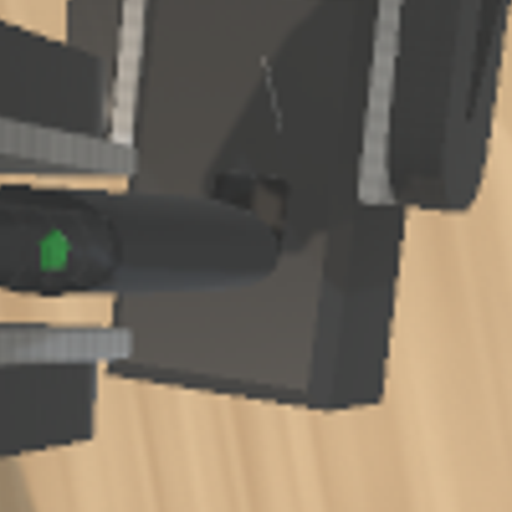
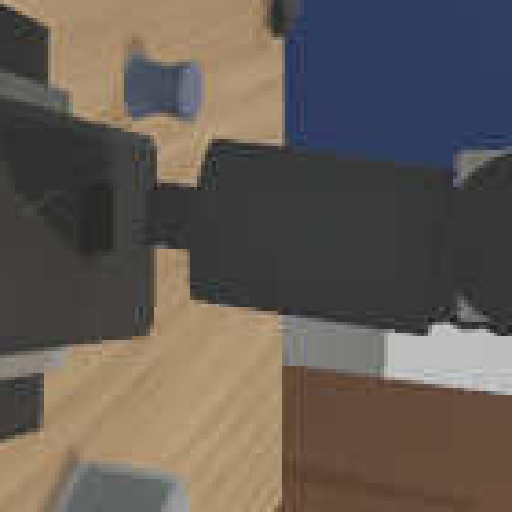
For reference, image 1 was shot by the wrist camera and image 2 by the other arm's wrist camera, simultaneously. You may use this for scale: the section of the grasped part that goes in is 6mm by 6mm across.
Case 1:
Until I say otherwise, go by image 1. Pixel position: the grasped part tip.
[226, 244]

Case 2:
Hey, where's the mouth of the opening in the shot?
[248, 214]

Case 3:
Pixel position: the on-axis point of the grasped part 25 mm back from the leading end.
[47, 240]

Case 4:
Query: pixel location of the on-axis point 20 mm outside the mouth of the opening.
[144, 201]

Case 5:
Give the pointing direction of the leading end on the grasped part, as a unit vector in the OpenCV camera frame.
[0.37, -0.08, 0.93]

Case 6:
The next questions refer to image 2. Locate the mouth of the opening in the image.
[97, 215]

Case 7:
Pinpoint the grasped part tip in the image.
[156, 212]

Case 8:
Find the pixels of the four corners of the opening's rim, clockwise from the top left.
[82, 175], [113, 181], [112, 252], [80, 250]

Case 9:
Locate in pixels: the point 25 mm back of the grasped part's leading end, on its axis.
[415, 249]

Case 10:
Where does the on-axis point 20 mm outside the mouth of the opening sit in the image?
[302, 220]

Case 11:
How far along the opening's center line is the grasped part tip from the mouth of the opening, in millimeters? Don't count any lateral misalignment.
4.8 mm

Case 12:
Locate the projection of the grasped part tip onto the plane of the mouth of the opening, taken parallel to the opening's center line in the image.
[109, 211]

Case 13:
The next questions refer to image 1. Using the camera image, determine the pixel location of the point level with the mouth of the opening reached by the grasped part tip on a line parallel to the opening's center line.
[248, 246]

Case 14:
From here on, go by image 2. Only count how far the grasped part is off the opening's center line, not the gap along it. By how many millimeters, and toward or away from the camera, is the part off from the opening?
2.6 mm away from the camera.

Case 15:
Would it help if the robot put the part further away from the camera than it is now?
No

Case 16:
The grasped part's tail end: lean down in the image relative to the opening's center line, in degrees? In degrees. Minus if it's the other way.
6

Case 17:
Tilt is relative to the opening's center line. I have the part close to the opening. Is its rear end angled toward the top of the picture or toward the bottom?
Bottom

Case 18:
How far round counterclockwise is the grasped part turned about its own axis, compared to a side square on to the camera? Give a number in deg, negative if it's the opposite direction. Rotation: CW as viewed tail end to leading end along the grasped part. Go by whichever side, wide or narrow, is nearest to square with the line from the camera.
1

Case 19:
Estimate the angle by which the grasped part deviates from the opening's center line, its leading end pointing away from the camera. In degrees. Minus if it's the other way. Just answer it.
-2

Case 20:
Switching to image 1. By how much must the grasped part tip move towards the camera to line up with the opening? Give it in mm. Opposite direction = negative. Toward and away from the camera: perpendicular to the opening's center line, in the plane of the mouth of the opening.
-0.3

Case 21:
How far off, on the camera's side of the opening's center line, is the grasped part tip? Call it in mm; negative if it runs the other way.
0.3
